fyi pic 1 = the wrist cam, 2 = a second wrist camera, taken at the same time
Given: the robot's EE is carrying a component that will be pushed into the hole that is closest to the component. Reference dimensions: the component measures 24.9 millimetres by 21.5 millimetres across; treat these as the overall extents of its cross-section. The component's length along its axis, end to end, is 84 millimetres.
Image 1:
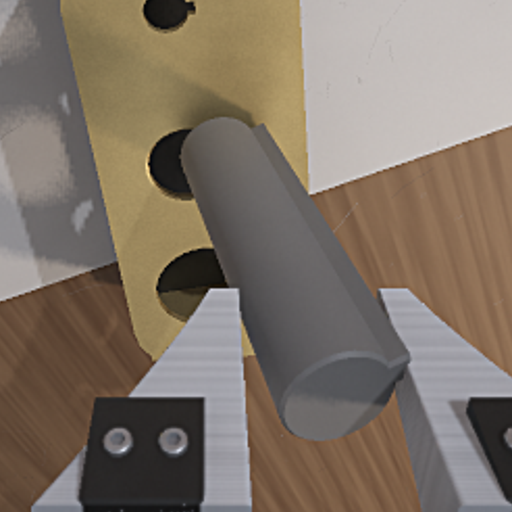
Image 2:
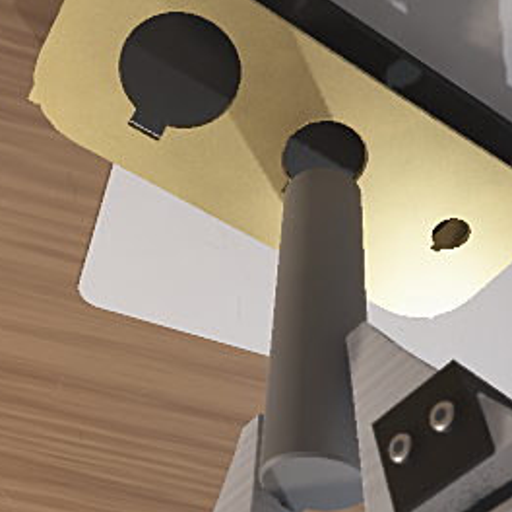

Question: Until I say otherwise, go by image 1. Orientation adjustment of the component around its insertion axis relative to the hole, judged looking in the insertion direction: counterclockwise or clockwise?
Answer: clockwise

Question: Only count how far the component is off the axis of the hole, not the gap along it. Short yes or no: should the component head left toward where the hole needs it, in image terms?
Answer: Yes

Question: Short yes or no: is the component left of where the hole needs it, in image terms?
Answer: No

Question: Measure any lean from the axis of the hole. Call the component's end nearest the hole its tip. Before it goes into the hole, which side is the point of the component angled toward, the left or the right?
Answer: It's angled toward the left.

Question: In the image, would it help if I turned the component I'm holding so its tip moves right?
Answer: Yes

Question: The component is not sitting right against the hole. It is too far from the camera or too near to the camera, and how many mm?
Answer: Too near to the camera, by 5.2 mm.

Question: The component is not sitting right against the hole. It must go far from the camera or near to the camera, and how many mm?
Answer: Far from the camera, by 5.2 mm.

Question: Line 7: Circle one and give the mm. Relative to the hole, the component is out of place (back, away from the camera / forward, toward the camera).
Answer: Forward, toward the camera, 5.2 mm
